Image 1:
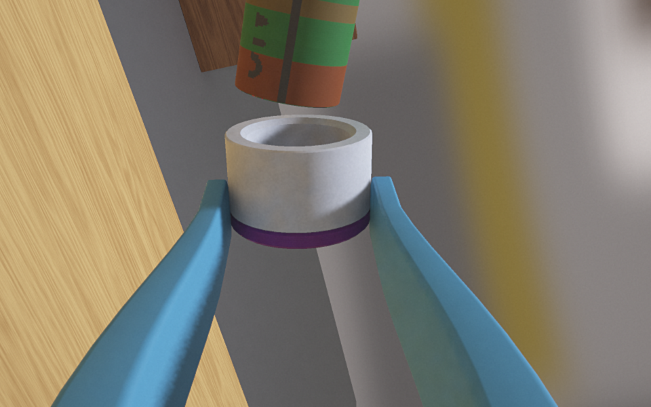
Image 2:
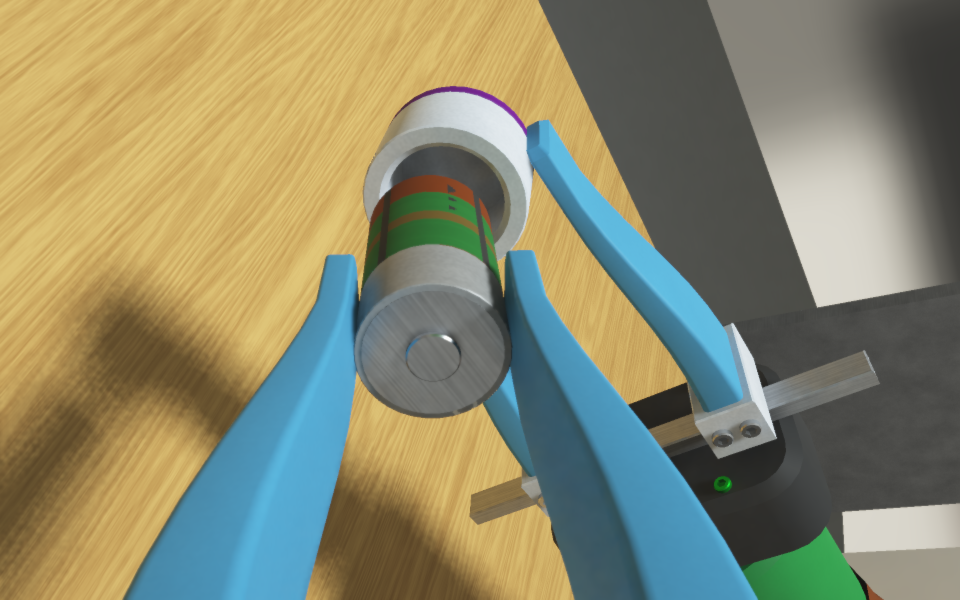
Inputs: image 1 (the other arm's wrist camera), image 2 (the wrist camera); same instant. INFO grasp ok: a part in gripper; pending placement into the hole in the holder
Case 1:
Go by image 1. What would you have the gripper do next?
Swing the part's tail end 11° left, pivoting on its tip. Move the part 3 mm right and 1 mm to the far side. Then slide it straight in.
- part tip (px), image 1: [287, 94]
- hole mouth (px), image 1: [298, 130]
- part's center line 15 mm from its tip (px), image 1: [297, 32]
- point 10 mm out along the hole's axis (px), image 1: [297, 91]
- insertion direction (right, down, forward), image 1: [0.01, 0.93, 0.37]
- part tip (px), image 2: [430, 232]
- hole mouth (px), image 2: [444, 204]
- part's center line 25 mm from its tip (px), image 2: [431, 285]
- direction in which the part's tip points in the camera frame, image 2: [-0.06, -0.47, 0.88]
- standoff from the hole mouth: 9 mm
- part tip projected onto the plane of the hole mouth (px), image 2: [436, 211]
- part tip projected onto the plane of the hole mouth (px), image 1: [288, 131]
